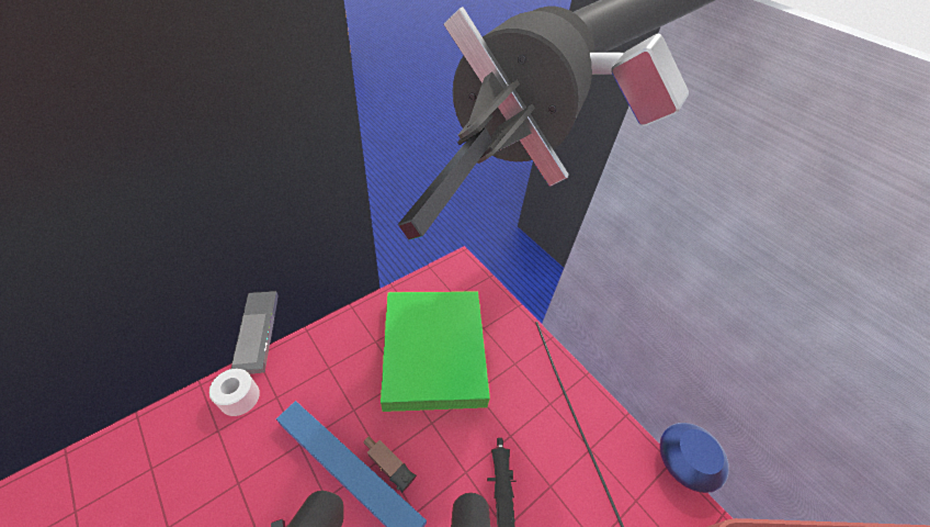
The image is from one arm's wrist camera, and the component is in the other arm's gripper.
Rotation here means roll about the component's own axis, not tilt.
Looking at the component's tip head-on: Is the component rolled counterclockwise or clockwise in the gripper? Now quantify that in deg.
8.5° clockwise
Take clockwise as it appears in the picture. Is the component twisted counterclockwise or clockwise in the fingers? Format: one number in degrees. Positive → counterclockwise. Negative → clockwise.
-8.5
